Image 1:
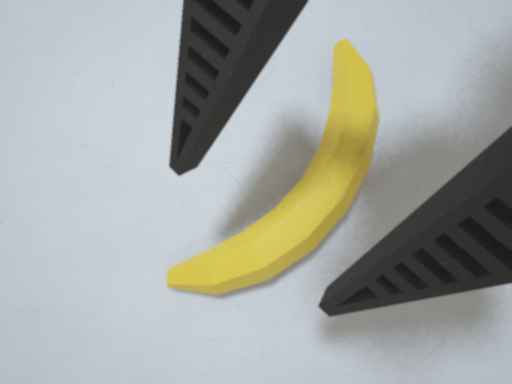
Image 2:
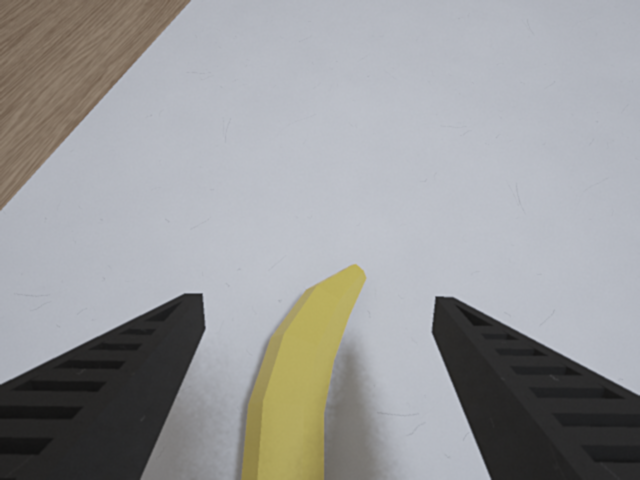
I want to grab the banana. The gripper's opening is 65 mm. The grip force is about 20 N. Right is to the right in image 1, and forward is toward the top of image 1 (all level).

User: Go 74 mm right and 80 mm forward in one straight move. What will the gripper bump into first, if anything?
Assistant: Nothing
